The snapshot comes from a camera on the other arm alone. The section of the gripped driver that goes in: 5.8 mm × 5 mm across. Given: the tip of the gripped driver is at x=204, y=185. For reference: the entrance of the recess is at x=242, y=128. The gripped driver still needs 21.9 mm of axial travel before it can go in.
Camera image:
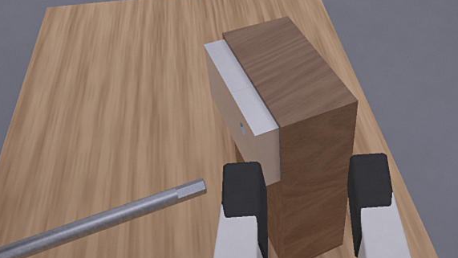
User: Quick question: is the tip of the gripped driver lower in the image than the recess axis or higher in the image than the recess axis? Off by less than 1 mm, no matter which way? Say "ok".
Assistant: Lower
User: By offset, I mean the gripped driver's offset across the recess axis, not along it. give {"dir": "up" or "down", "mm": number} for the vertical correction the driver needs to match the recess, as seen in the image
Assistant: {"dir": "up", "mm": 15.3}
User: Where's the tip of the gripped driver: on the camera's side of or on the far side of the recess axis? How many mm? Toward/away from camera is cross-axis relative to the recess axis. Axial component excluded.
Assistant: Camera's side, 12.7 mm
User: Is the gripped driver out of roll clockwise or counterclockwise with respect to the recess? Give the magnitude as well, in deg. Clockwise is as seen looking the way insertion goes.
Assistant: Hard to tell from this view: somewhere between 13° clockwise and 16° counterclockwise. A closer look or another angle would help.
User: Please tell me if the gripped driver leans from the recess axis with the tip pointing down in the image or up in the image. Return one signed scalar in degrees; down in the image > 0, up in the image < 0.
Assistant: 1
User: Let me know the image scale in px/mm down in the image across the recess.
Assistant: 2.5
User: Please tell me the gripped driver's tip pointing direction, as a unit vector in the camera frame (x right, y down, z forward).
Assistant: [0.88, -0.25, 0.40]
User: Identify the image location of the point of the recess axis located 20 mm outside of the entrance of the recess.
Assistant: x=193, y=145
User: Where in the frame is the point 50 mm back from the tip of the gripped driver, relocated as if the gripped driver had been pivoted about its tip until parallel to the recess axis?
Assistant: x=53, y=241
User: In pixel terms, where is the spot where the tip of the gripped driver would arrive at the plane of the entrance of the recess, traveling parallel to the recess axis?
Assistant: x=261, y=164
